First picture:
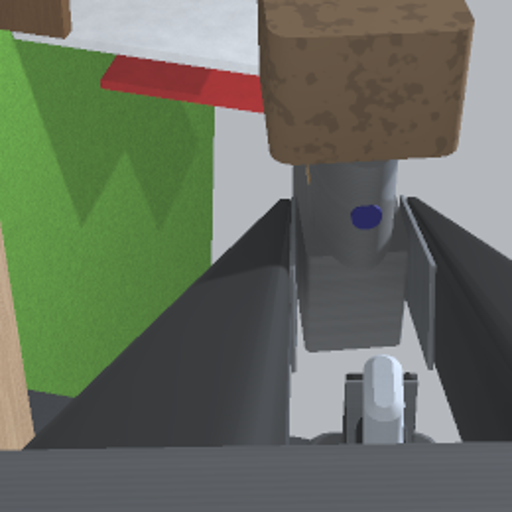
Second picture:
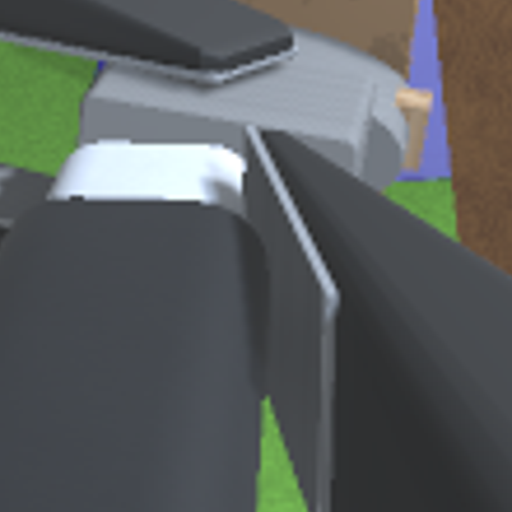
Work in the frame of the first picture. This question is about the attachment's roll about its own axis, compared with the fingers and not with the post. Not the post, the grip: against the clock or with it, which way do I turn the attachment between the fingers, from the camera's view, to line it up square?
with
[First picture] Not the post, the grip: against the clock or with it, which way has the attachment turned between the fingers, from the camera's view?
against
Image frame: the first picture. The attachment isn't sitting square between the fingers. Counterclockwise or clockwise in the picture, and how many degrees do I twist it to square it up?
Clockwise, 6°
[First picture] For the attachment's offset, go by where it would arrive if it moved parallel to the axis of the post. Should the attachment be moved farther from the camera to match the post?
No
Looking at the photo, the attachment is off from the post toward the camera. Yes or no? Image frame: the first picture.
No
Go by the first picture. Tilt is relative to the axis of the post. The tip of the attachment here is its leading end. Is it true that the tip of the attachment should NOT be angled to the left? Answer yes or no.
yes
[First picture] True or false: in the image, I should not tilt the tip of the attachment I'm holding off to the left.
True
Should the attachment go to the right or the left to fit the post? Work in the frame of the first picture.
It should go to the right.
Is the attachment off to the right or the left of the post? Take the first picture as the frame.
It's off to the left.
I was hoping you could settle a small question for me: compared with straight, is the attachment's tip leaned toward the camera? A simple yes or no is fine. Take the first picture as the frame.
Yes
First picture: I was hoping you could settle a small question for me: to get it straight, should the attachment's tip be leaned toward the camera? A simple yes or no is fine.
No
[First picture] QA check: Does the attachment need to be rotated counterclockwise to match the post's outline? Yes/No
No
